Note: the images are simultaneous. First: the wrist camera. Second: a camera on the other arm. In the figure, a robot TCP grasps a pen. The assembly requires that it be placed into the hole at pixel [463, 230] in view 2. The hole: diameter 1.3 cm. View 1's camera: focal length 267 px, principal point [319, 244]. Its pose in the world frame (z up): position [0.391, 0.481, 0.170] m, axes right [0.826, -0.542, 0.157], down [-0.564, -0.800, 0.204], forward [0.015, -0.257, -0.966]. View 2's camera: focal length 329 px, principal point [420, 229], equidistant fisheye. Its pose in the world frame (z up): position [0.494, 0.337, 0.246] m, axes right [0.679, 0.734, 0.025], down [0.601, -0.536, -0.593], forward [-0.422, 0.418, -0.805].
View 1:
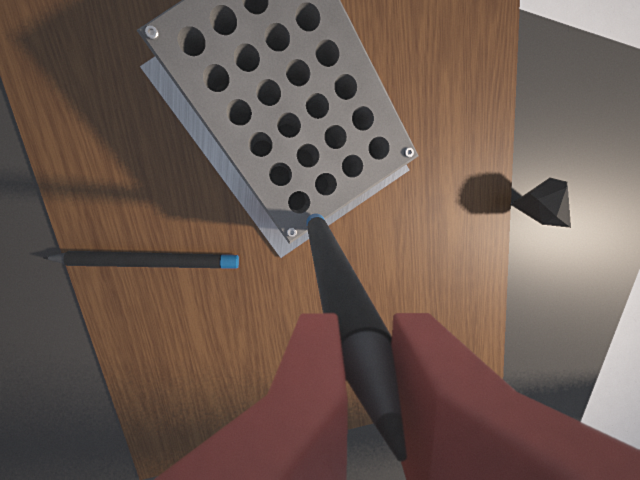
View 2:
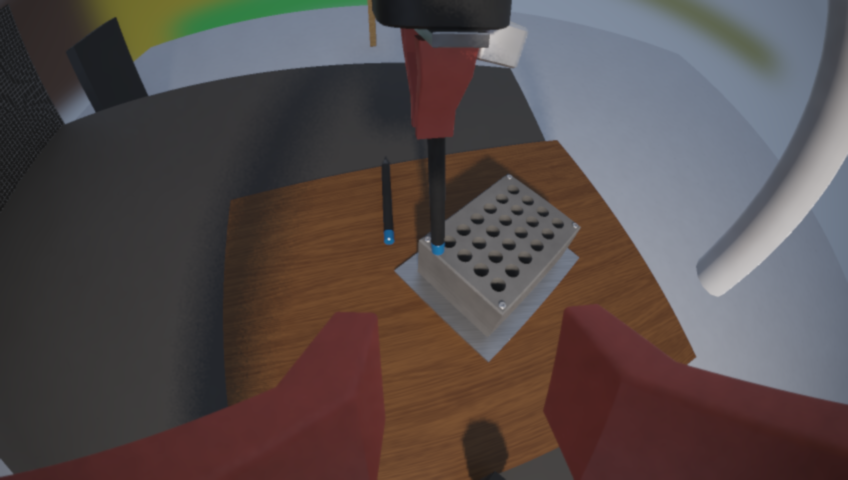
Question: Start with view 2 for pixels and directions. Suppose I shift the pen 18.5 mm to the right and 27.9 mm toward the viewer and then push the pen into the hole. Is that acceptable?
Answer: Not yet. That move goes the wrong way. Tilt the pen's top 5° to the right and 3° toward the viewer, pivoting on its lower end. Move the pen 18.5 mm to the right and 27.9 mm away from the viewer. Then push it straight in.
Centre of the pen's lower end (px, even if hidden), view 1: [315, 222]
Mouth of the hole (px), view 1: [280, 174]
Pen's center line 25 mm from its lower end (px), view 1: [319, 231]
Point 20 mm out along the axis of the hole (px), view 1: [281, 172]
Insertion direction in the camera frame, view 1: [-0.16, -0.20, 0.97]
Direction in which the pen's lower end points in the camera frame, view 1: [-0.08, -0.27, 0.96]
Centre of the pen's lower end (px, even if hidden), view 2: [437, 250]
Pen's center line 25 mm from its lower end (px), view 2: [437, 231]
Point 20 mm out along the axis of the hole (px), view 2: [466, 215]
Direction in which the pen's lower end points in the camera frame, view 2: [0.05, 0.64, 0.76]
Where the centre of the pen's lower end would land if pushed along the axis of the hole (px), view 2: [437, 252]
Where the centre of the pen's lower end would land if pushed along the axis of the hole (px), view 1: [314, 221]
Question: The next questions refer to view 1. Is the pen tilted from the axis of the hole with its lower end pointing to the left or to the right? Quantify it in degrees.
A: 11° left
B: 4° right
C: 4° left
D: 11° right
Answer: B
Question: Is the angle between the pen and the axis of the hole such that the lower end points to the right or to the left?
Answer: Right
